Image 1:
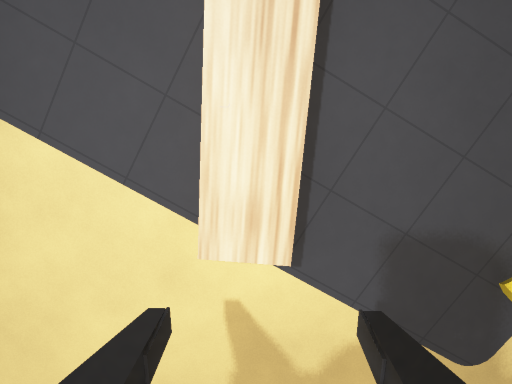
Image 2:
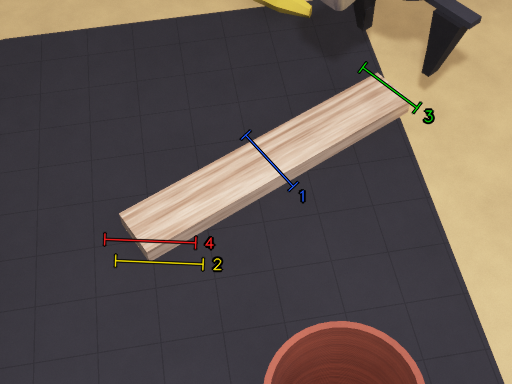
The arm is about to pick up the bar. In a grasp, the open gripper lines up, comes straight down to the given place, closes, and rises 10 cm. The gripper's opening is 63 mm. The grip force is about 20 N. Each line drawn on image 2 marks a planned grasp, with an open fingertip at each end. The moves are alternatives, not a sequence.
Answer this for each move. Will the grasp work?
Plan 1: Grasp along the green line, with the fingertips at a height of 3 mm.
No
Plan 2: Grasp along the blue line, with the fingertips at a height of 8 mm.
Yes
